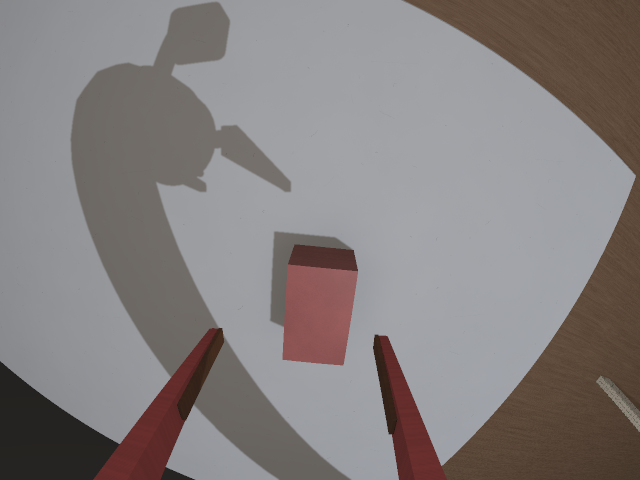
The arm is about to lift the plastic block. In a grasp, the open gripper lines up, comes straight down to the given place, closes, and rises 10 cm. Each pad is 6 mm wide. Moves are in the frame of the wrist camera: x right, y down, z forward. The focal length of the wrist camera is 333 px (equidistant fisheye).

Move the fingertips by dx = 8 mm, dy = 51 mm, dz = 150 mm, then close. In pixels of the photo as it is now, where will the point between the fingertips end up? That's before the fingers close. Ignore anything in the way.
(319, 344)

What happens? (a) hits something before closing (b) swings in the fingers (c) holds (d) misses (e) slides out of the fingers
e
